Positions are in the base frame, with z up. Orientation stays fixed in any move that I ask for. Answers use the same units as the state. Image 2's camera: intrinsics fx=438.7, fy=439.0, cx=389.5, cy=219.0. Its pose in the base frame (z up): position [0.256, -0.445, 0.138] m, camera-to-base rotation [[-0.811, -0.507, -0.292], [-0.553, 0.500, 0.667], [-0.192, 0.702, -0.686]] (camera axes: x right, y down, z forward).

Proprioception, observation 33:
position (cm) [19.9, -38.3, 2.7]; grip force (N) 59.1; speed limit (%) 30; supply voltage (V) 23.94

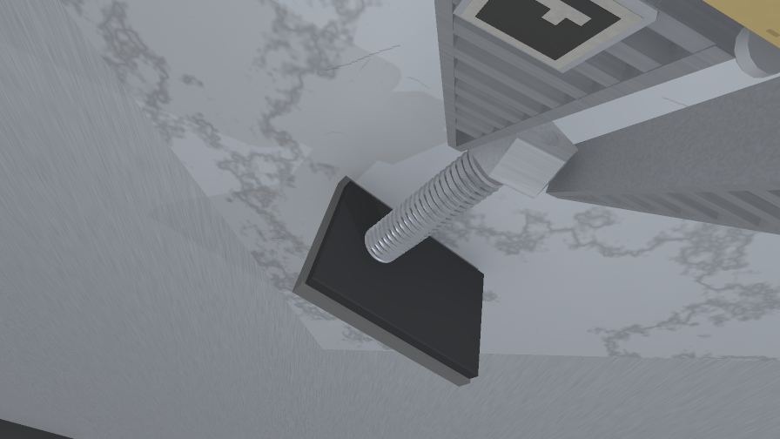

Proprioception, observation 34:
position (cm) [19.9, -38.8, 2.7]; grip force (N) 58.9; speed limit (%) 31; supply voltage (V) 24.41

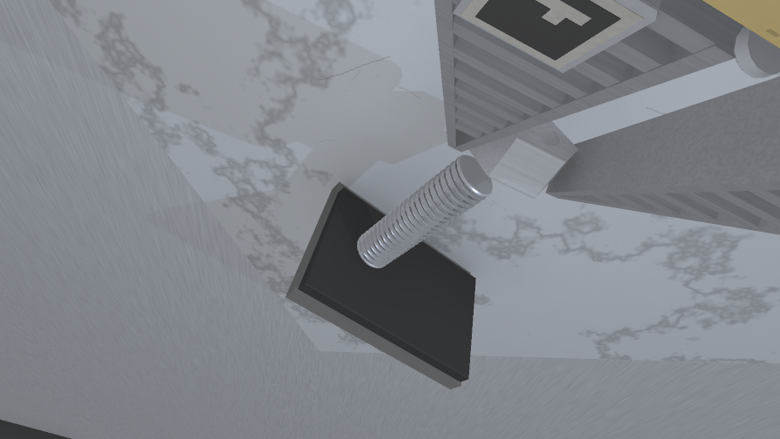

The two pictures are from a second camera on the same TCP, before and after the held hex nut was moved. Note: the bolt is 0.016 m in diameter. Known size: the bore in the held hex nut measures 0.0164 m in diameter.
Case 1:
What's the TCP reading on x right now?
19.9
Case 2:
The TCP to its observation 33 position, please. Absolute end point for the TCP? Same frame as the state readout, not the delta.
[19.9, -38.3, 2.7]
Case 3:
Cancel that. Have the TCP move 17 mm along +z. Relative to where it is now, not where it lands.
[0.0, 0.0, 1.7]
